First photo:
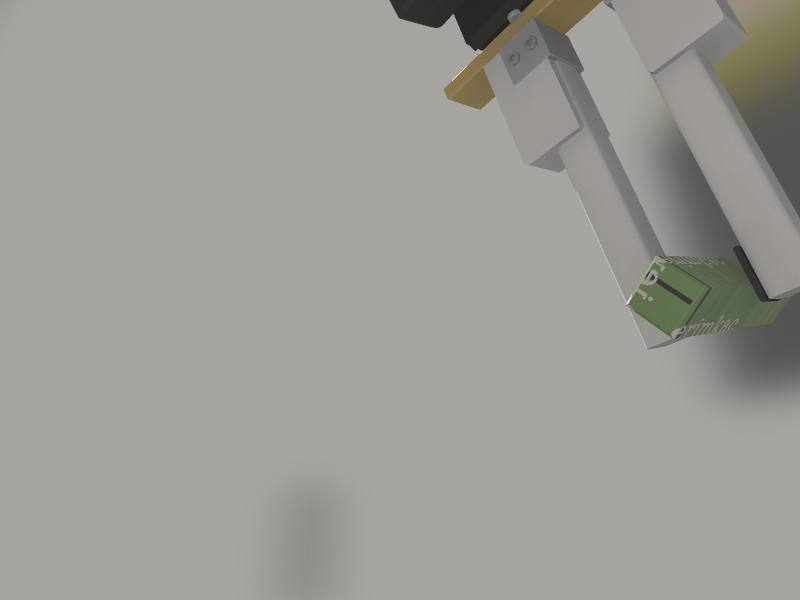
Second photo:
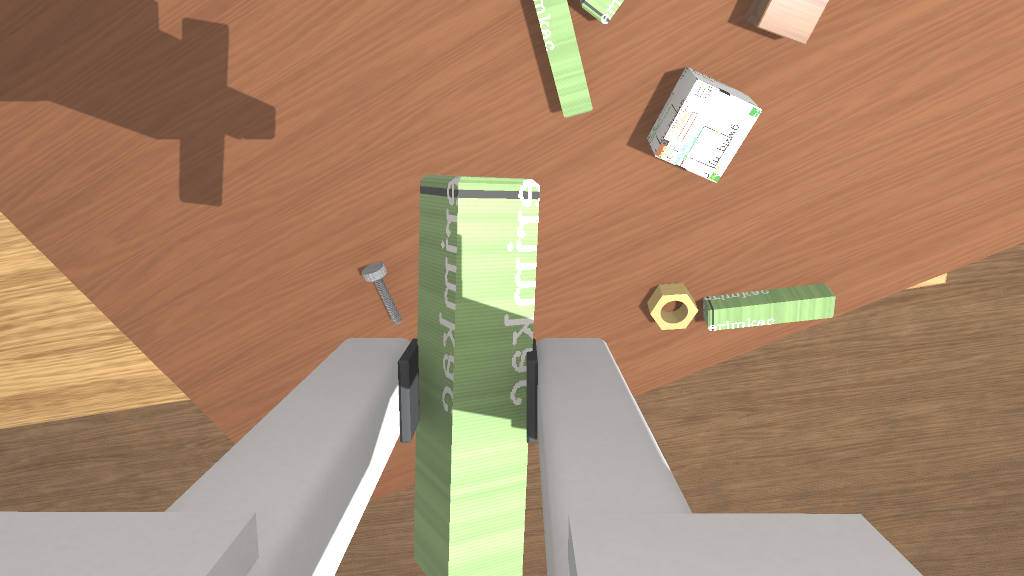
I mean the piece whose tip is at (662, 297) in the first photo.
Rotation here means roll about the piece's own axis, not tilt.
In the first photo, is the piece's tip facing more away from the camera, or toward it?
Toward
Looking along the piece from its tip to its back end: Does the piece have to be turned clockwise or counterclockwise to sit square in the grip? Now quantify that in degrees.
Clockwise, 31 degrees
